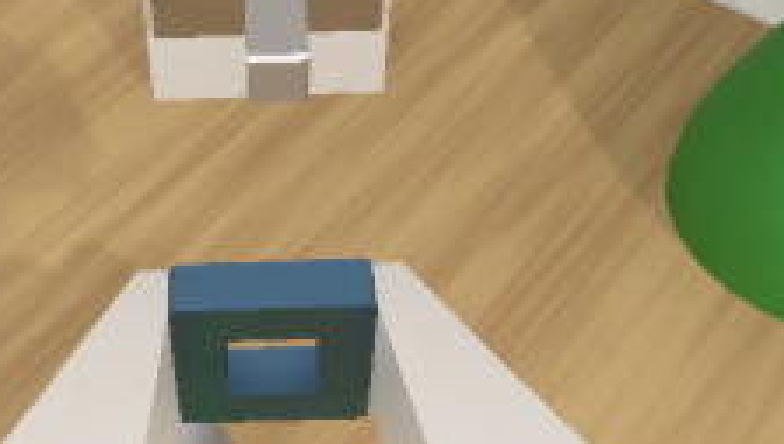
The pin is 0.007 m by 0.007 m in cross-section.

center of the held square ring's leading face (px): [271, 320]
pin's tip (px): [278, 81]
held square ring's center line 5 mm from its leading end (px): [273, 362]
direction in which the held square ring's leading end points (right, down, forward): [-0.01, -0.78, 0.62]
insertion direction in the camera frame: [-0.01, -0.78, 0.62]
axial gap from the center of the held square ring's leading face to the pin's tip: 34 mm
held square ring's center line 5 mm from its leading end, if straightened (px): [273, 363]
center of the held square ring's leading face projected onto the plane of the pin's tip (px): [259, 81]
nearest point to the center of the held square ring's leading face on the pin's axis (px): [292, 320]

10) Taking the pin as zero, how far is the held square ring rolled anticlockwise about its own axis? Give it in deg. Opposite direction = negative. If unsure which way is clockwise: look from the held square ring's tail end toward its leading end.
0

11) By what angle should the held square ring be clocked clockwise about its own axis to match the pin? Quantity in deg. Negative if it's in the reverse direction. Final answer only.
0
